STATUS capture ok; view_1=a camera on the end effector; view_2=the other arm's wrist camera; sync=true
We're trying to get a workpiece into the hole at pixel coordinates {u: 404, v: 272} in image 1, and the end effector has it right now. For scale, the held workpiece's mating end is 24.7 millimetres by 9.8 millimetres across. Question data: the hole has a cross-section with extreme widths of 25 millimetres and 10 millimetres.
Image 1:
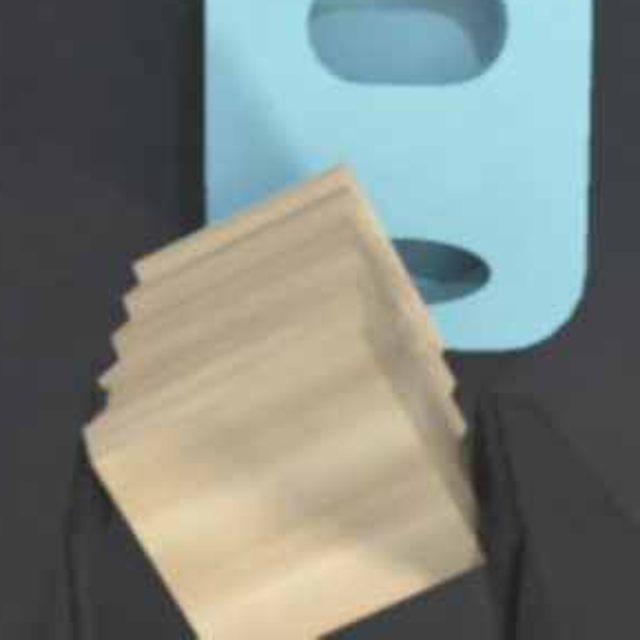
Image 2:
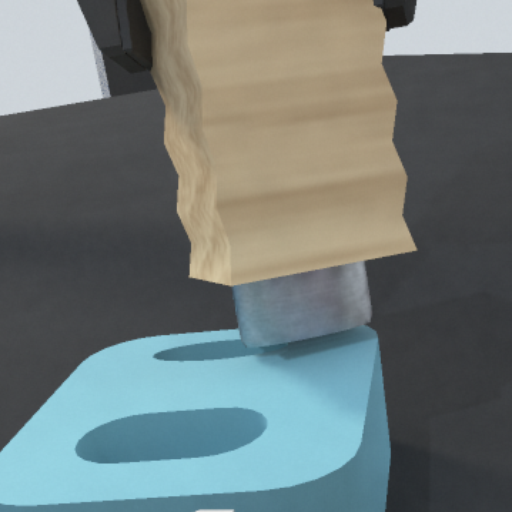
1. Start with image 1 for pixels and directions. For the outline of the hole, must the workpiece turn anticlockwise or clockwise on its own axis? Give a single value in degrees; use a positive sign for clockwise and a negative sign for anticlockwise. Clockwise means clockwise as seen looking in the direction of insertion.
27.6

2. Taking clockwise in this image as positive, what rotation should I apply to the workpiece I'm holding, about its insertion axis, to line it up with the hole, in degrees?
+27.6°

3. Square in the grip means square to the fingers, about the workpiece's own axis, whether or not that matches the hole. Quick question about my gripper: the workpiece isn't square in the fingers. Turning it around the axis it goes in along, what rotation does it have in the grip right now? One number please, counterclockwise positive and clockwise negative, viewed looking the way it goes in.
27.6°

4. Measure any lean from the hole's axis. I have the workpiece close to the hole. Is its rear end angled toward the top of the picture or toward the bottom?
Bottom

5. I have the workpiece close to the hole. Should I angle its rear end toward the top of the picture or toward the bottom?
Top

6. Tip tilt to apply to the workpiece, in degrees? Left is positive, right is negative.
-2.8°

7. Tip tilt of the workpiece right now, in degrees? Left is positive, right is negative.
+2.8°
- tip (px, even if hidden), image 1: (289, 272)
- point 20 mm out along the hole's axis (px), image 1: (409, 304)
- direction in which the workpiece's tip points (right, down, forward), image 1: [0.03, -0.25, 0.97]
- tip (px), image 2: (308, 333)
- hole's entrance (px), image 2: (220, 349)
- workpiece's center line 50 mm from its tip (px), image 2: (260, 37)
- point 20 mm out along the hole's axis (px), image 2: (200, 241)
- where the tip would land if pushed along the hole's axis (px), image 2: (310, 342)
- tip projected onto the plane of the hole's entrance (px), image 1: (290, 269)
